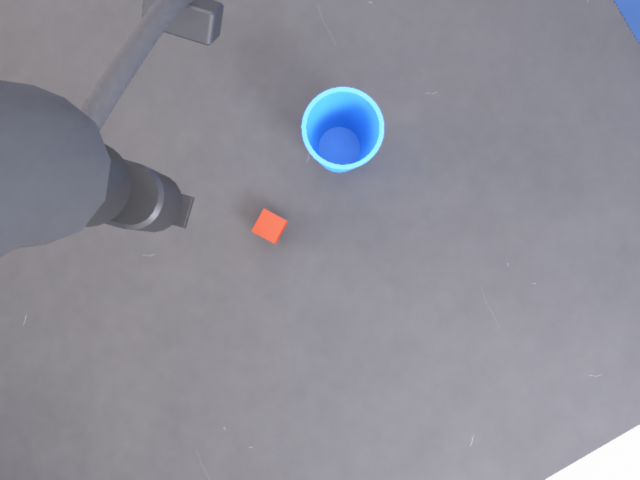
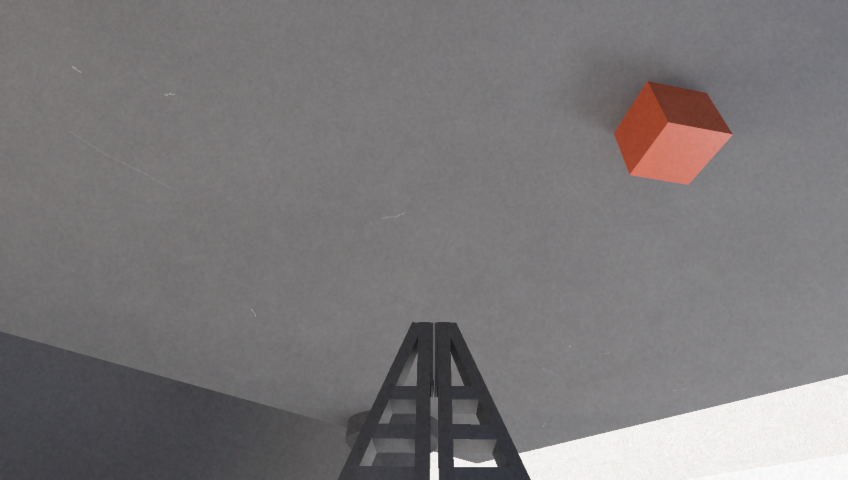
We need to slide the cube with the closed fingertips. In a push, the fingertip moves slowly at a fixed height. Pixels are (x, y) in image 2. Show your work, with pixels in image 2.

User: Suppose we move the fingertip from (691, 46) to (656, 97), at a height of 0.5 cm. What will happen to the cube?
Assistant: Center of mass: (668, 133)
Looking along the push, its line passes 0.8 cm right of the center of mass.
Pushing on the right turns it counterclockwise.
Answer: It slides, and turns counterclockwise by about 15° (seen from above).
